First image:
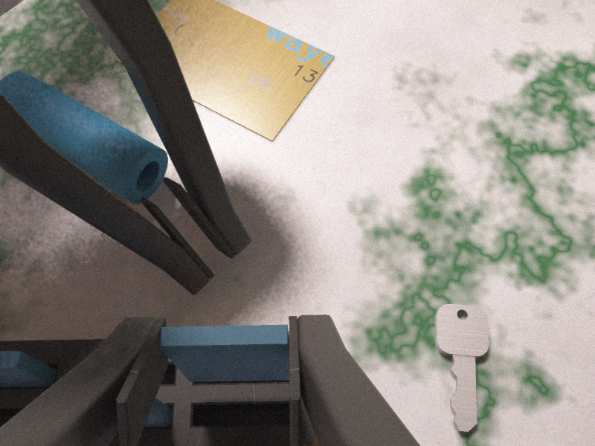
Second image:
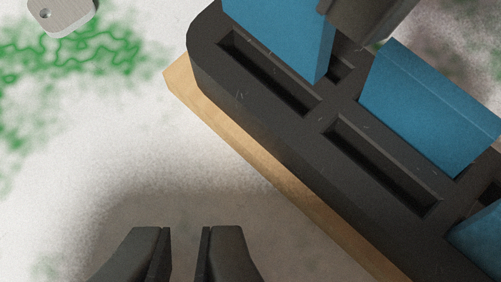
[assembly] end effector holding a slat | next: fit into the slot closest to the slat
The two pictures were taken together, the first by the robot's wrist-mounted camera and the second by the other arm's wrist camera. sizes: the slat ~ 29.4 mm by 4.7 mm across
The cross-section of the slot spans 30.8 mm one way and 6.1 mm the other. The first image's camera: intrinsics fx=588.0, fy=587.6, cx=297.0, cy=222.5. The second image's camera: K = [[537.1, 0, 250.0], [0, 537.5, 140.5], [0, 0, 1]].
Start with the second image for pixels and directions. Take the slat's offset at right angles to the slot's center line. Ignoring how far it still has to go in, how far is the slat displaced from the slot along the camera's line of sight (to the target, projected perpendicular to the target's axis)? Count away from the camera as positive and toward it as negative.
+1.7 mm
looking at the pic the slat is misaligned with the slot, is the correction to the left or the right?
to the left
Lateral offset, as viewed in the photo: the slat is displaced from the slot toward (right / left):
Right
